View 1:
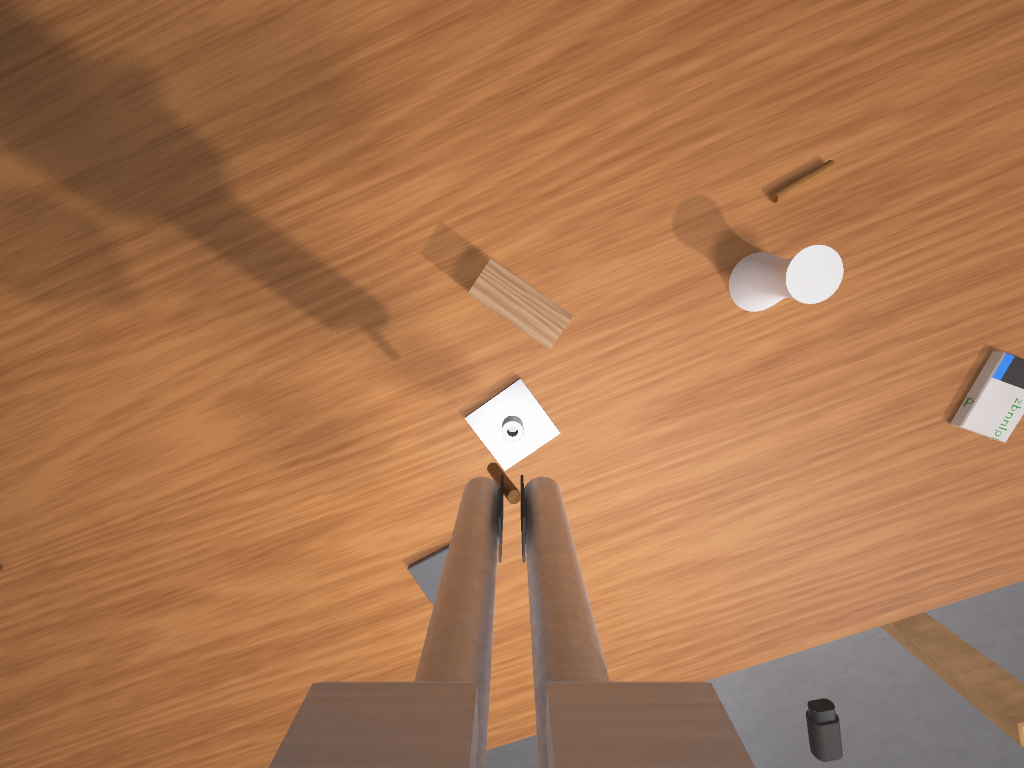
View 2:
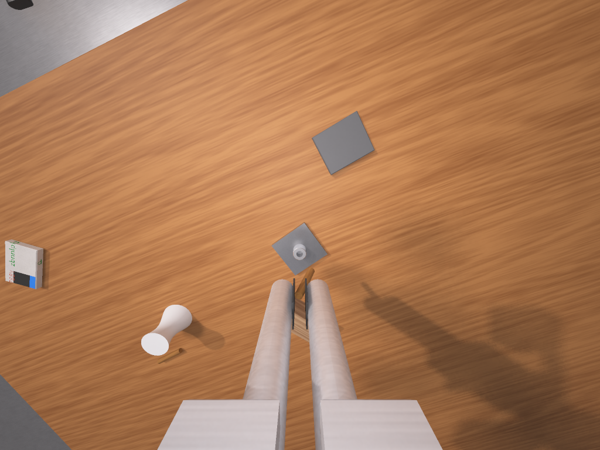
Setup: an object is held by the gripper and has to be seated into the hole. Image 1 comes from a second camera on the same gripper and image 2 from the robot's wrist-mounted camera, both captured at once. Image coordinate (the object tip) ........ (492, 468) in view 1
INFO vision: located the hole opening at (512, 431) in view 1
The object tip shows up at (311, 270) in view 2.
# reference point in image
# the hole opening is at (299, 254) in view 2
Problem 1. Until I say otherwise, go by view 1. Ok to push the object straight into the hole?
No. Swing the object's back end 17.0 degrees to the left and 5.0 degrees away from the viewer, pivoting on its tip. Move the object 7.9 mm to the right and 3.6 mm toward the viewer. Then guide it straight in.
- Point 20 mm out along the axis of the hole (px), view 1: (512, 445)
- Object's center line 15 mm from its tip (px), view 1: (502, 481)
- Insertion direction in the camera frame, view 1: [0.00, -0.19, 0.98]
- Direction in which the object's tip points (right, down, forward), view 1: [-0.30, -0.11, 0.95]
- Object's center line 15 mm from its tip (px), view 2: (305, 282)
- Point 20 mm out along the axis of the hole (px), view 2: (299, 263)
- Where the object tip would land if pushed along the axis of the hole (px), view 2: (308, 250)
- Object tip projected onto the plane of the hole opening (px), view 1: (496, 437)
